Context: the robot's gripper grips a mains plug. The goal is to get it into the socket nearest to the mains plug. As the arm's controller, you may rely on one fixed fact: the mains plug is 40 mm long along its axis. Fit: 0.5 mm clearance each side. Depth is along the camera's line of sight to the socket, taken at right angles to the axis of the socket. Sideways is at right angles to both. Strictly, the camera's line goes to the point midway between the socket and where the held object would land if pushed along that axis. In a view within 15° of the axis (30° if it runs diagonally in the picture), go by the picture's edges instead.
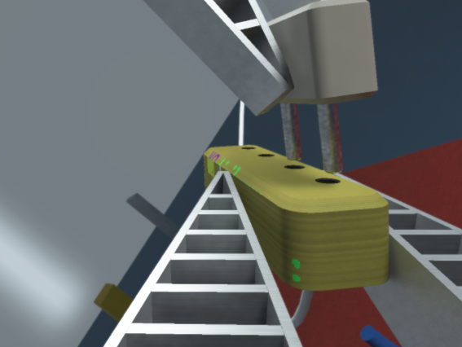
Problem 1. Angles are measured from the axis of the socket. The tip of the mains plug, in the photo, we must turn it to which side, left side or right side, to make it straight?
left

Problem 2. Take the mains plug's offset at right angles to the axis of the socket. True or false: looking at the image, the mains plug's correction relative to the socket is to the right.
False

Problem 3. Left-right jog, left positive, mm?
0.8 mm

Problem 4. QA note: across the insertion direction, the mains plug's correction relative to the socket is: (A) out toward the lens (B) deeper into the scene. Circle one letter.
B

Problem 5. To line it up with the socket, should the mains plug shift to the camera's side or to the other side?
the other side

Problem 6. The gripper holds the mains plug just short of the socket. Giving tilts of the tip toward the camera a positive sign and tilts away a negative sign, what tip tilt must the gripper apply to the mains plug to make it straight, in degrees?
+2.1°
